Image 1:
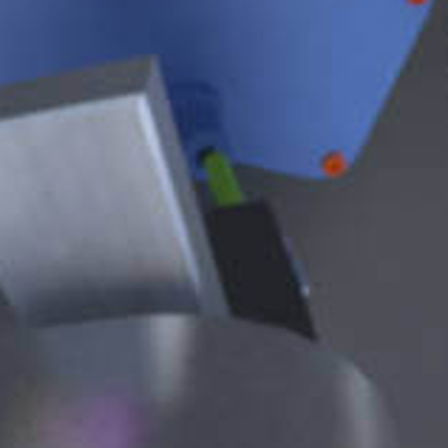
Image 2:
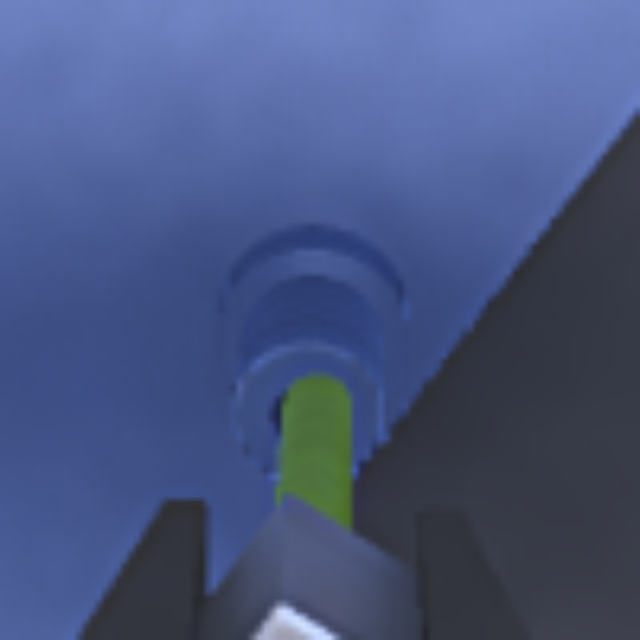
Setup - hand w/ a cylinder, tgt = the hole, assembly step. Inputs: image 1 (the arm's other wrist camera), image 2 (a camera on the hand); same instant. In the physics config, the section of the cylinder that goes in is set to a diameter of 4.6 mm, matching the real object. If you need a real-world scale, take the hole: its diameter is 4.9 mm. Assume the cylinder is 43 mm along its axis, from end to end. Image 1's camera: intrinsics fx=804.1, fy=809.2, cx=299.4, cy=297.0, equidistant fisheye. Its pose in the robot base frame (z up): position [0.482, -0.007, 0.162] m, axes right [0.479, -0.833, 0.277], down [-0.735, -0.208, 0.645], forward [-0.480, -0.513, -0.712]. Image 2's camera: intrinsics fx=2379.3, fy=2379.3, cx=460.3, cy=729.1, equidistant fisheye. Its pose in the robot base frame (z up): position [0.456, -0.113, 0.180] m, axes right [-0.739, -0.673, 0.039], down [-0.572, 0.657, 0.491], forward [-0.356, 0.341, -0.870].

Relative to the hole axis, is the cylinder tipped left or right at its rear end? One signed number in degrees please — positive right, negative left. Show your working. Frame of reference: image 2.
Tip at (317, 406)
30 mm back along its center line: (309, 605)
If it were straight, that would be at (309, 605)
The difference has a component of 0.0 px left
At about 17.98 px/mm, that's 0.0 / 17.98 = 0.0 mm
Its rear end leans asin(0.0 / 30) = 0° that way
Answer: 0
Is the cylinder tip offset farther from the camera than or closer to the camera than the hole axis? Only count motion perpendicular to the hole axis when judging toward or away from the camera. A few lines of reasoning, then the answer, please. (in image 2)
Image 2: tip at (317, 406), hole at (308, 415)
Image 1: tip at (215, 162), hole at (207, 158)
Let g be the gap along the axis, d the offset away from image 2's camera, and s the offset to the right in image 2
s ≈ 0.6 mm
In image 2 it looks -0.7 mm out along the axis: 0.37 g + 0.93 d = -0.7
In image 1 it looks 1.3 mm out along the axis: 0.54 g - 0.07 d + 0.84 s = 1.3
Solving: g = 1.3 mm, d = -1.3 mm
Answer: Closer
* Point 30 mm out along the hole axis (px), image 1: (241, 251)
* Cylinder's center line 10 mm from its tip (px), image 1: (226, 190)
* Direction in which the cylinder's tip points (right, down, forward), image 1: [-0.28, -0.65, 0.71]
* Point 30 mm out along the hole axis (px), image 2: (298, 614)
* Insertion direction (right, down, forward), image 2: [-0.04, -0.49, 0.87]
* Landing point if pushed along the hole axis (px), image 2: (318, 398)
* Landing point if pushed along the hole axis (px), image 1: (214, 158)
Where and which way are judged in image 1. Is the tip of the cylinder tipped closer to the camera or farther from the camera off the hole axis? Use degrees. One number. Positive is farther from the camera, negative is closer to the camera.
0
